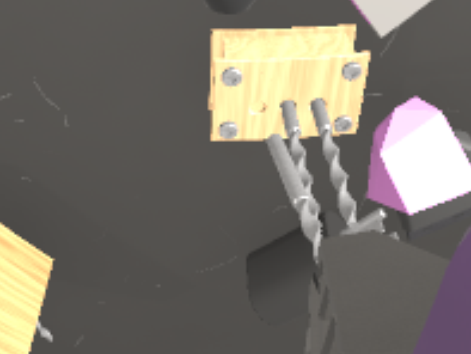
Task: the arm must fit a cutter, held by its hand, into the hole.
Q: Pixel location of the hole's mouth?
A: (257, 108)
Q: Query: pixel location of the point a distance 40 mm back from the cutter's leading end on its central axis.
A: (310, 222)
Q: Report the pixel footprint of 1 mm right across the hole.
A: 3.2
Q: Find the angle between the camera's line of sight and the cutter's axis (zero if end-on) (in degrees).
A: 36°
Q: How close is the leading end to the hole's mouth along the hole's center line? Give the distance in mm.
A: 16 mm
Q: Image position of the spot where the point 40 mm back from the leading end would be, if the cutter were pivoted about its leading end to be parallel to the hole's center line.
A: (291, 237)
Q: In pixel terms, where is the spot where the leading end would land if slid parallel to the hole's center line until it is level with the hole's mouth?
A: (268, 107)
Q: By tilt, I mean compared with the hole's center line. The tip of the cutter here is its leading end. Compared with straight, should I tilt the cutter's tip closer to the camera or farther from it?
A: Closer to the camera.
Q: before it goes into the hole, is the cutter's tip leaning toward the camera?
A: no
